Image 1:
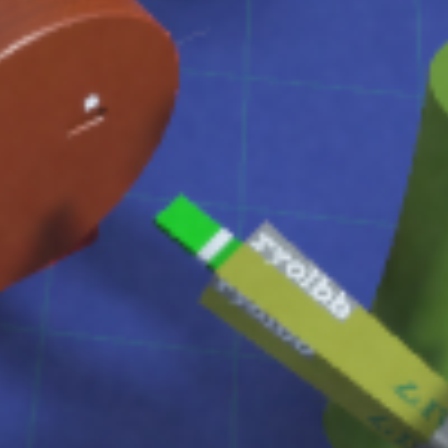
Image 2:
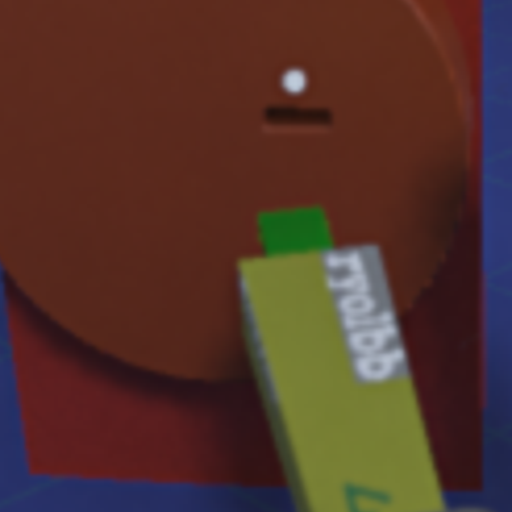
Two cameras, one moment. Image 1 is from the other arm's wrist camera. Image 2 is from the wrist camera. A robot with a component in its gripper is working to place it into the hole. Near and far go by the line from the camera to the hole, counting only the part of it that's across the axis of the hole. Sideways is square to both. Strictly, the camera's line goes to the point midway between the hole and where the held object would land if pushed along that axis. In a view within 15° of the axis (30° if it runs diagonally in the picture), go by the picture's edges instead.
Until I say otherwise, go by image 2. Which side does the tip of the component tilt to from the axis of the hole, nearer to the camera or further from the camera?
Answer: Nearer
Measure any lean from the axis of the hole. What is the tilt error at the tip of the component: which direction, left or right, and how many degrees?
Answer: Left, 18°
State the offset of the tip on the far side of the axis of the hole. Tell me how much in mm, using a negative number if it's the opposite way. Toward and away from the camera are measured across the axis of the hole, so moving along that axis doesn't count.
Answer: 2.4
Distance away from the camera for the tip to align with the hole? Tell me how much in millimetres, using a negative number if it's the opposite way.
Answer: -2.4
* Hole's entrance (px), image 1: [87, 121]
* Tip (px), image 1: [166, 208]
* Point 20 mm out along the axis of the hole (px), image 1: [176, 214]
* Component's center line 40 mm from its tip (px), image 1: [402, 399]
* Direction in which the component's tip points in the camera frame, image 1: [-0.72, -0.63, 0.29]
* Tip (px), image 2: [289, 215]
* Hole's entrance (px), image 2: [296, 119]
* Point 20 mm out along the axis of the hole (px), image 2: [269, 200]
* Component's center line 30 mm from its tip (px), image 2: [350, 437]
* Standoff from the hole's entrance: 16.8 mm
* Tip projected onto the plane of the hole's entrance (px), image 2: [310, 146]
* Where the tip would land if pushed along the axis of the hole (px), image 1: [92, 132]
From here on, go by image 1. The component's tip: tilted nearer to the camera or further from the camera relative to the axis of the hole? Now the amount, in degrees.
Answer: Nearer, 17°
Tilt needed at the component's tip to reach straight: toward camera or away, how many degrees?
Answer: Away, 17°
